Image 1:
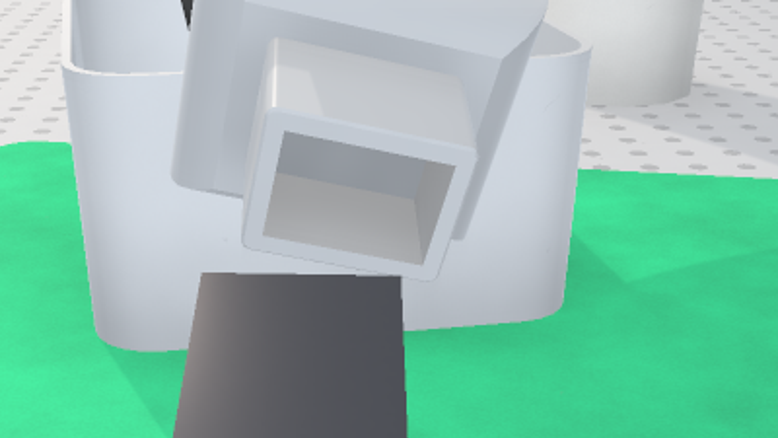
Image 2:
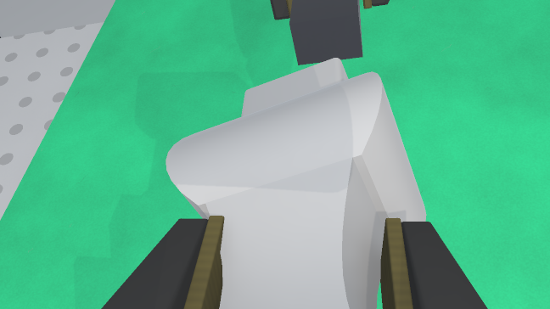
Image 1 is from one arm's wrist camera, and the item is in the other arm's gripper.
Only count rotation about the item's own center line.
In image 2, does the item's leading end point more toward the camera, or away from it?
Away

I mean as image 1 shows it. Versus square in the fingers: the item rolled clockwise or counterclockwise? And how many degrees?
21.4 degrees clockwise
